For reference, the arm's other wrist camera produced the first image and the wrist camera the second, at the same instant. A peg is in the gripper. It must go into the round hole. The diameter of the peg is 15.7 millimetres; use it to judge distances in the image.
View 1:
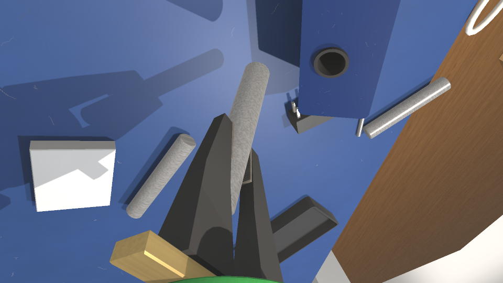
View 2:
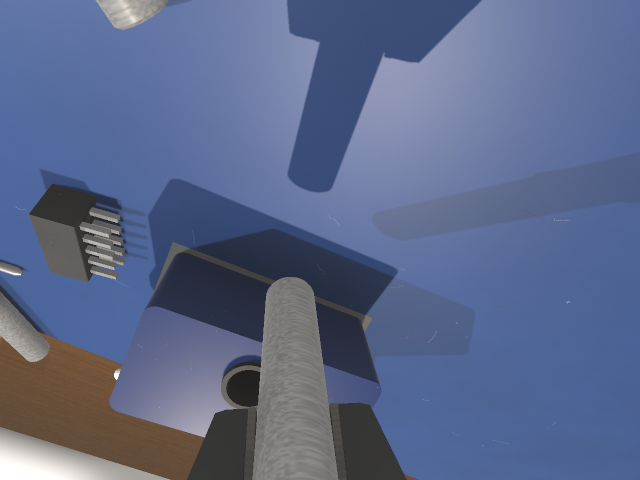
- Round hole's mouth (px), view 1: [331, 64]
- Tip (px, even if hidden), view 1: [257, 71]
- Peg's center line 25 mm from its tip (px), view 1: [249, 98]
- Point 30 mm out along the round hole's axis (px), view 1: [329, 96]
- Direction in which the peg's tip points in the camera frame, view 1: [0.20, -0.75, 0.64]
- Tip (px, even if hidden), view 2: [290, 297]
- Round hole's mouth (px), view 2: [248, 388]
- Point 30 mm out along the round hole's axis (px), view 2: [242, 451]
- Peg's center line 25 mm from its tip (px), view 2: [291, 339]
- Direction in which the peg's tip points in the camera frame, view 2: [-0.07, -0.36, 0.93]
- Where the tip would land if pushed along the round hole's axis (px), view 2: [289, 287]
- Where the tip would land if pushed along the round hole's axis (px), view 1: [259, 65]
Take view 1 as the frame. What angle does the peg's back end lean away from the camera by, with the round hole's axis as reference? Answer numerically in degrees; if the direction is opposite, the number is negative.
0
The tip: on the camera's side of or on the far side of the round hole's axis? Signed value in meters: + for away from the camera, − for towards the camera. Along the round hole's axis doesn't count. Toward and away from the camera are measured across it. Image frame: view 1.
0.0082
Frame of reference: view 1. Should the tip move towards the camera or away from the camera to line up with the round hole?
Towards
